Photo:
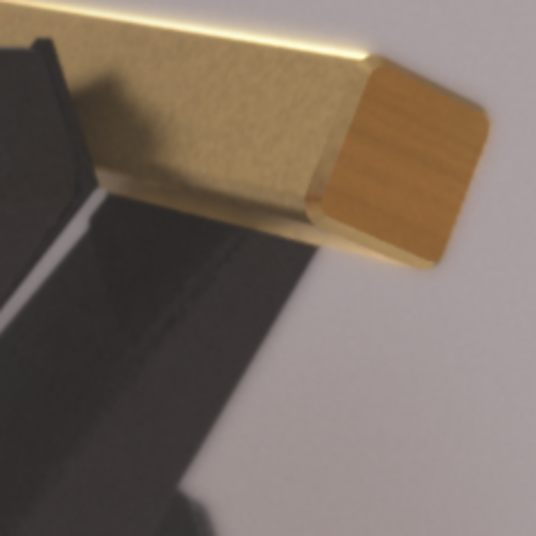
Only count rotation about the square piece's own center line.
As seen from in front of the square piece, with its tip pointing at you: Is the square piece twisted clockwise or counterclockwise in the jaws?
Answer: Clockwise

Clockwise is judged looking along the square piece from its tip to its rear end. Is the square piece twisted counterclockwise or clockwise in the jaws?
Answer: Clockwise

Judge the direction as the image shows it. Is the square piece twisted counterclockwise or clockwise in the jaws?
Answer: Clockwise

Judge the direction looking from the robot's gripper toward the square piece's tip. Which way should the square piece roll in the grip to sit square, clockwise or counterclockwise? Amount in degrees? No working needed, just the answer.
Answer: Clockwise, 22°
